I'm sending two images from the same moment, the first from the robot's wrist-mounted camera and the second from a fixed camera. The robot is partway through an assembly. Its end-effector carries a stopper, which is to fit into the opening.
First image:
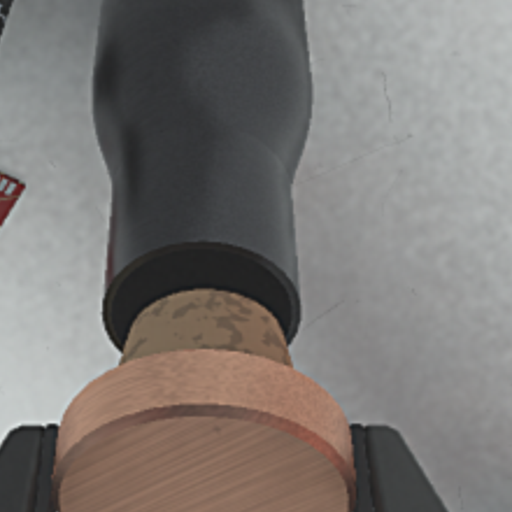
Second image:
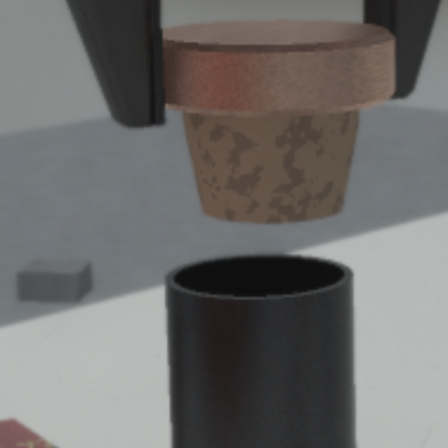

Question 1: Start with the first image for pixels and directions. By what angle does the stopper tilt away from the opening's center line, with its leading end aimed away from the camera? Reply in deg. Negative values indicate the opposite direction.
0
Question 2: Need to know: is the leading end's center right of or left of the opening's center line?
Right
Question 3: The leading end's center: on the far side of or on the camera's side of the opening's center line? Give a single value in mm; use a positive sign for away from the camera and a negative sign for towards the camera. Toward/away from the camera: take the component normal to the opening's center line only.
-6.0
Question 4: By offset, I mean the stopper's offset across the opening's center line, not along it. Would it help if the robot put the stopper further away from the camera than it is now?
Yes
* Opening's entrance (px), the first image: (201, 317)
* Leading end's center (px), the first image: (206, 346)
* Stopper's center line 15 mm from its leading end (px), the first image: (204, 432)
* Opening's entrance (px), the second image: (259, 275)
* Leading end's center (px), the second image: (272, 209)
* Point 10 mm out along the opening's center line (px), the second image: (257, 212)
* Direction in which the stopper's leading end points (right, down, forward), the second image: [0.01, 0.97, 0.24]
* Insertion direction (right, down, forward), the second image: [0.03, 0.97, 0.24]
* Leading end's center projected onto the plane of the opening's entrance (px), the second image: (274, 283)
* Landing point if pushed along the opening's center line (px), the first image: (206, 287)
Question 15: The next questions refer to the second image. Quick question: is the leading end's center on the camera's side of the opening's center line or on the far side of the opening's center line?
Camera's side
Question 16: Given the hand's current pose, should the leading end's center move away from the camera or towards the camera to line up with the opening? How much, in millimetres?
5.6 mm away
